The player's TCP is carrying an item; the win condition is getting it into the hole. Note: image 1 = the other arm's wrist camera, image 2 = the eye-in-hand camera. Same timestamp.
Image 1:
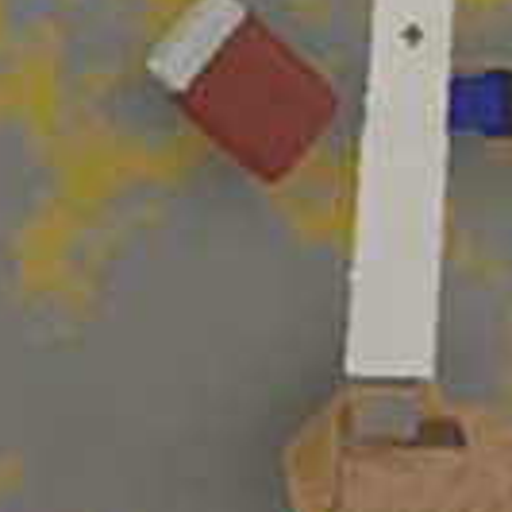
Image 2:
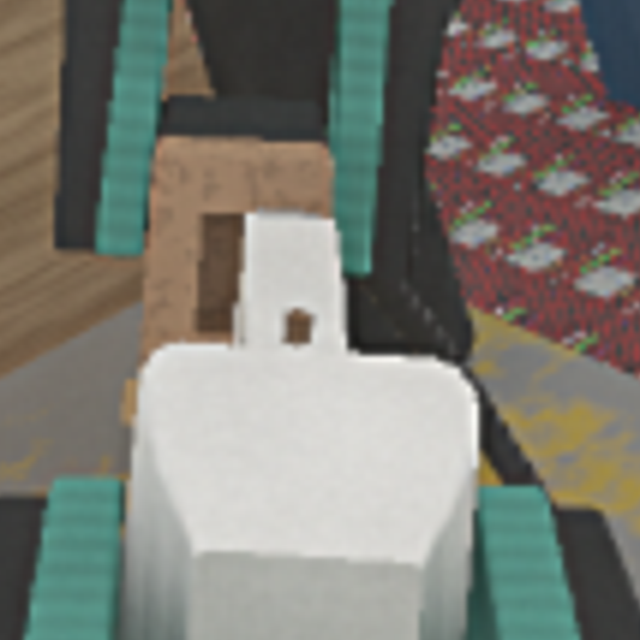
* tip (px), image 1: [384, 425]
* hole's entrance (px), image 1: [426, 431]
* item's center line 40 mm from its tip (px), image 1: [411, 18]
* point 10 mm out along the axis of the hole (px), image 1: [431, 326]
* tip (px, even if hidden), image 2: [284, 262]
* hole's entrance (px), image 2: [236, 273]
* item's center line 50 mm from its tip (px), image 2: [292, 489]
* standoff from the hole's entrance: 1 mm
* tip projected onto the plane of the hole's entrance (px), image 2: [283, 259]
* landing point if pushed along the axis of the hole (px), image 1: [383, 435]
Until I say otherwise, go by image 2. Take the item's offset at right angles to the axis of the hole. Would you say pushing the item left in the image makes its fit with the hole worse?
No
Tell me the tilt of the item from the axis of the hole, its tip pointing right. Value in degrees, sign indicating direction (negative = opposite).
1
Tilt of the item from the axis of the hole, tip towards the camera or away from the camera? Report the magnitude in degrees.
0°
